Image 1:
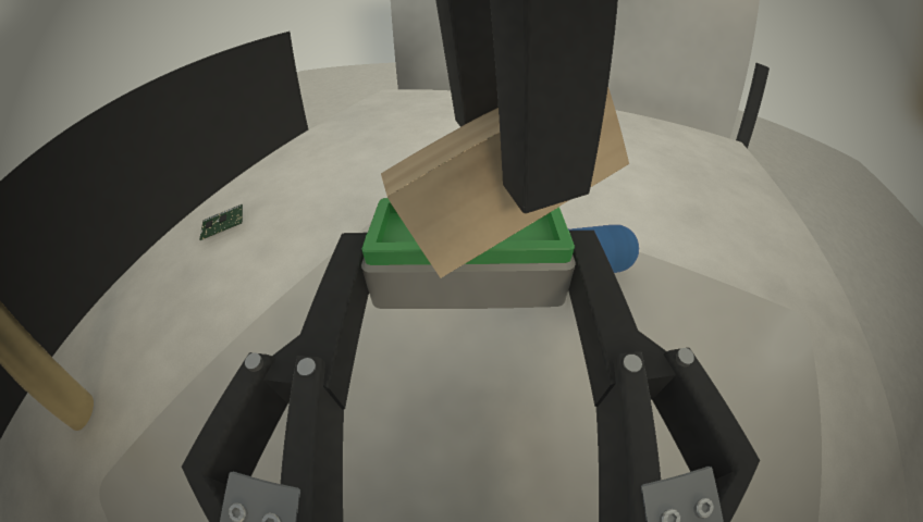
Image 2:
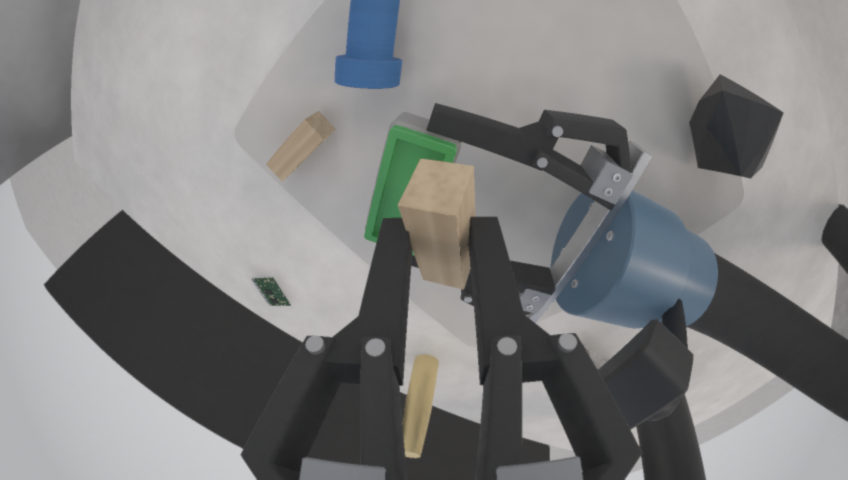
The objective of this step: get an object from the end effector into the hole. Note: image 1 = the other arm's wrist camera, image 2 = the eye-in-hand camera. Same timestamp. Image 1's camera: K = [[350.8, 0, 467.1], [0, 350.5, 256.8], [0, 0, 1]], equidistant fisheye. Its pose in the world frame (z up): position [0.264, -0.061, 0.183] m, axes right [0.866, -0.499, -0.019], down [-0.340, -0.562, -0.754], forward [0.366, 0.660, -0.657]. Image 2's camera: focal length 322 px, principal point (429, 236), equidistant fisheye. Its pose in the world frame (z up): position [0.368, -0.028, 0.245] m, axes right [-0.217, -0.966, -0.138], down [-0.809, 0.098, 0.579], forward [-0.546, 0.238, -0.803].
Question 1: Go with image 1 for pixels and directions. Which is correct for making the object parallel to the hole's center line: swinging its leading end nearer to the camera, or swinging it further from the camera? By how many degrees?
Further, 3 deg
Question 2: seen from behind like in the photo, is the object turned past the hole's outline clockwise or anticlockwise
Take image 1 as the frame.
anticlockwise
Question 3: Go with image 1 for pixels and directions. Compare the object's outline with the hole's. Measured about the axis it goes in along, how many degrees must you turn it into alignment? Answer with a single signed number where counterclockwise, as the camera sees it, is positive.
-20 degrees
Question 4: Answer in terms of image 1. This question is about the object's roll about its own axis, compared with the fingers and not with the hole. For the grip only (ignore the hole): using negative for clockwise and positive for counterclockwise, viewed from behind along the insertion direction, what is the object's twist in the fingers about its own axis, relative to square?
6°
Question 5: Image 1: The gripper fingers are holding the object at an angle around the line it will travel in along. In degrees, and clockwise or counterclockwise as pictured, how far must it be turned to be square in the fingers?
6 degrees, clockwise
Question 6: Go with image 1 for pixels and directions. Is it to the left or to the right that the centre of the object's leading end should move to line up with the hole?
Left
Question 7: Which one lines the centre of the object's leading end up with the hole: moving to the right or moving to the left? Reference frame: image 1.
Left
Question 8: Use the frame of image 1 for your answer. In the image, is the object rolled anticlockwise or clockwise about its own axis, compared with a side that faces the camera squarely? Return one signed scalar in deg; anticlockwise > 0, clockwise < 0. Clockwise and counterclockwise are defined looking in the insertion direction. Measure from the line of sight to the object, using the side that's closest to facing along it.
16
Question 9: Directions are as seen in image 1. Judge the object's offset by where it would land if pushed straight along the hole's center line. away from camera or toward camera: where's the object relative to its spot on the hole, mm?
toward camera, 18.2 mm
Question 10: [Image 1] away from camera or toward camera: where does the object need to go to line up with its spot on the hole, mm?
away from camera, 18.2 mm
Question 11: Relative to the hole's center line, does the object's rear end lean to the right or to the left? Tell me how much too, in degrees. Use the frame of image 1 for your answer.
Left, 25 deg
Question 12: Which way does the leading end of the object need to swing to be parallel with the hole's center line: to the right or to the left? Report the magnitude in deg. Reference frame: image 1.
Left, 25 deg
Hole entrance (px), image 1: (467, 219)
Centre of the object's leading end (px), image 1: (524, 203)
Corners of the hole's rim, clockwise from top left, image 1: (388, 202), (546, 200), (560, 240), (375, 242)
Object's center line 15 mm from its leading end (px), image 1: (499, 145)
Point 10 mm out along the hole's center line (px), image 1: (467, 190)
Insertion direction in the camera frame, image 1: [0.01, 0.75, 0.66]
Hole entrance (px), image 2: (404, 198)
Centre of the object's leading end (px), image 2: (452, 209)
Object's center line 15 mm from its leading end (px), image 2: (440, 241)
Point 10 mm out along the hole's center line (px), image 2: (400, 210)
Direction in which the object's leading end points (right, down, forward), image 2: [0.32, -0.81, 0.49]
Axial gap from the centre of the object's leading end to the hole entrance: 18.0 mm
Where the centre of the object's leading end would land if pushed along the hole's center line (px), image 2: (455, 188)
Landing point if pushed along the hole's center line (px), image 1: (518, 261)
